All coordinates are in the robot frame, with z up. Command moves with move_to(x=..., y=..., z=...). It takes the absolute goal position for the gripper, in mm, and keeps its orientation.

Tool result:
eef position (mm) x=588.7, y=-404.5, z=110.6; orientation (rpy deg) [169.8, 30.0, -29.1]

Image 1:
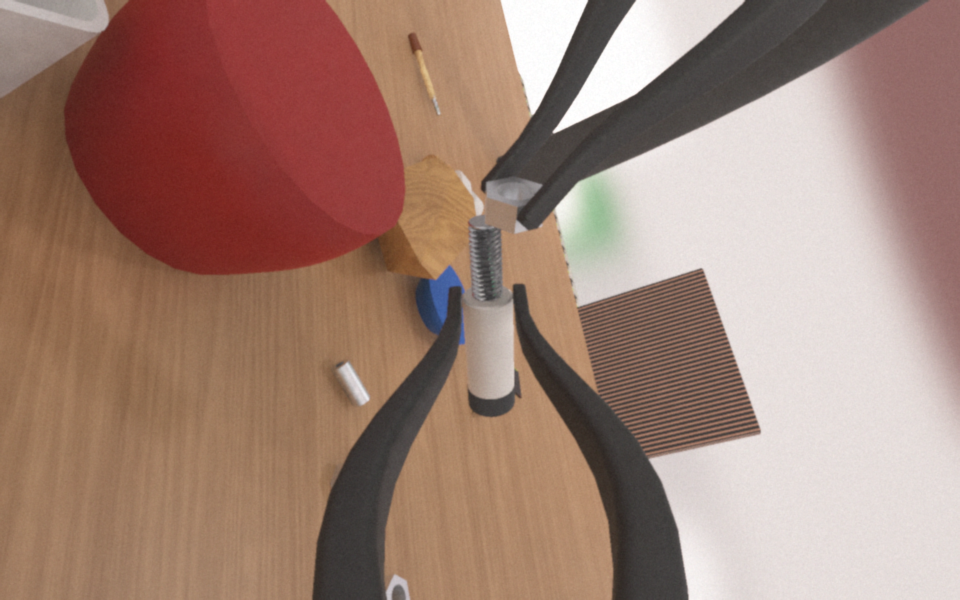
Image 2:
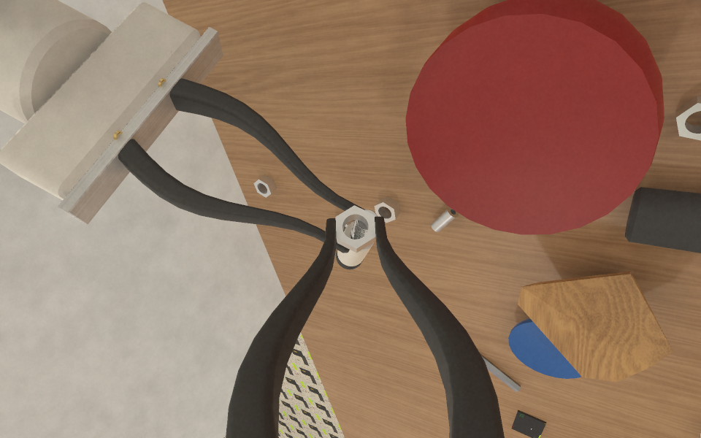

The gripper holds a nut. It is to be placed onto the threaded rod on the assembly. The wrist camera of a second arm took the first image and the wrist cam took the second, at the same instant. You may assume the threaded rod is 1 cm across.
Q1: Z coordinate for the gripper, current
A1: 110.6 mm
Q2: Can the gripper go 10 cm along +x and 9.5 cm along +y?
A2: move_to(x=688.7, y=-309.5, z=110.6)
